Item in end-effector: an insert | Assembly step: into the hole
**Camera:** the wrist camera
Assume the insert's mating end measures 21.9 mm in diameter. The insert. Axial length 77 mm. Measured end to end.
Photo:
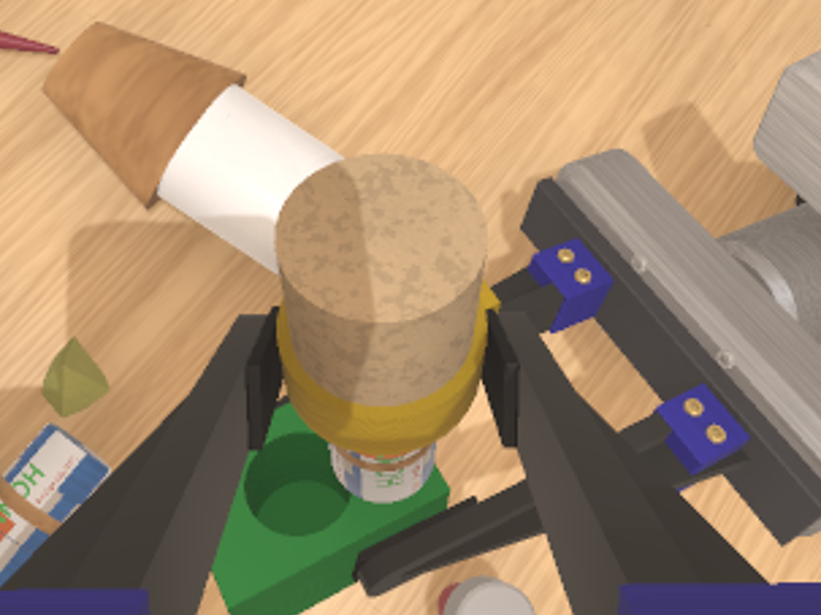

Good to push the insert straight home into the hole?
No. Swing the insert's back end 2 deg to the right, pivoting on its tip. Shift the insert 17.7 mm to the left and 4.2 mm nearer to the camera. Then guide it straight in.
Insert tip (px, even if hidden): (382, 453)
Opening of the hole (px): (298, 482)
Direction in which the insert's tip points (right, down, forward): [0.00, 0.60, 0.80]
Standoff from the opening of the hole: 3.6 mm
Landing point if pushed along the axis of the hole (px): (382, 461)
